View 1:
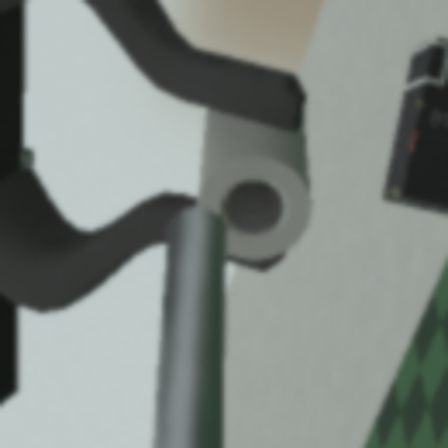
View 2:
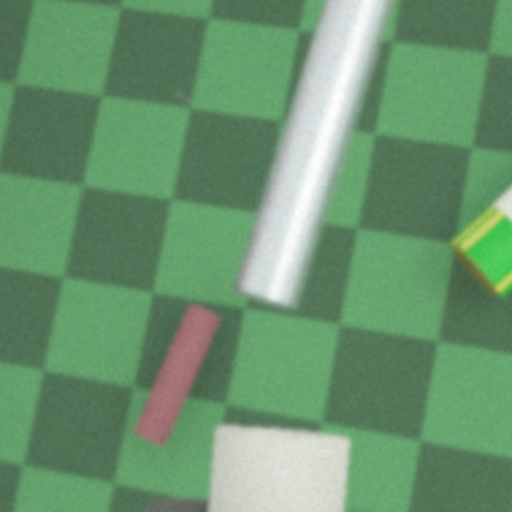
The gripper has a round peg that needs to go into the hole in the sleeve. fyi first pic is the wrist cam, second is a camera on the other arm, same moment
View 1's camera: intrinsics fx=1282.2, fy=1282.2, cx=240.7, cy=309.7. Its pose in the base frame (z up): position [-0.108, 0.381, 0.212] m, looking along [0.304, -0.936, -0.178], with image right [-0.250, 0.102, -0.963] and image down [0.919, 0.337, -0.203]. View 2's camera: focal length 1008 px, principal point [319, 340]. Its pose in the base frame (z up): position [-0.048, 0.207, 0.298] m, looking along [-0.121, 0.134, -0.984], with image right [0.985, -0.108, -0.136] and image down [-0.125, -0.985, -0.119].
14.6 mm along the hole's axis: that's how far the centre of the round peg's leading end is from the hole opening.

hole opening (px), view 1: [254, 209]
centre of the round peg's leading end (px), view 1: [197, 230]
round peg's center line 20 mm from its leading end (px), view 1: [192, 343]
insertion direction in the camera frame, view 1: [0.01, -0.51, 0.86]
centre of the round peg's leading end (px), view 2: [264, 300]
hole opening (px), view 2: [283, 433]
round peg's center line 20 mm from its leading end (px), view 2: [318, 129]
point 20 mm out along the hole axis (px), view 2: [298, 262]
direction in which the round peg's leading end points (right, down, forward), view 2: [-0.30, 0.95, -0.08]
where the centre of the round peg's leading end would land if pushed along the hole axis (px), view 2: [251, 433]
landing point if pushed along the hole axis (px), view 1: [201, 181]
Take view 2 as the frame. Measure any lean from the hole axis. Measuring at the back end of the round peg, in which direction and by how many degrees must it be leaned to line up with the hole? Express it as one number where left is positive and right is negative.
+13°
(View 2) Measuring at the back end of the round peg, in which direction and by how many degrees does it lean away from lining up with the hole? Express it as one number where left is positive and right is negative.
-13°
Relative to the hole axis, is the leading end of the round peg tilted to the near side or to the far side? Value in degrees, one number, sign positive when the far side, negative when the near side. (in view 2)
-2
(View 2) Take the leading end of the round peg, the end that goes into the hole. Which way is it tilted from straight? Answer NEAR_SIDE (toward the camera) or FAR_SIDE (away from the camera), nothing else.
NEAR_SIDE
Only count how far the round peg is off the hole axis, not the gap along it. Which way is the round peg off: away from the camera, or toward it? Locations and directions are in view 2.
toward
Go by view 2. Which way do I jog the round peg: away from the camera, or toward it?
away
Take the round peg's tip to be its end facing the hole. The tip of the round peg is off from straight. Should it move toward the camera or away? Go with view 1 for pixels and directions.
away
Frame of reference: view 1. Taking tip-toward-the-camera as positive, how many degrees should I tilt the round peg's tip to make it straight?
-13 degrees
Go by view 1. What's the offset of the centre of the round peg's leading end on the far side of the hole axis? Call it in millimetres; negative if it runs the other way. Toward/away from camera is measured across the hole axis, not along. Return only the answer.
-3.7
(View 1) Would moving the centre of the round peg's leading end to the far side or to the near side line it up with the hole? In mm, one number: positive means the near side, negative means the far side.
-3.7
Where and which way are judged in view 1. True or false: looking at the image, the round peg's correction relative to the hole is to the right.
True
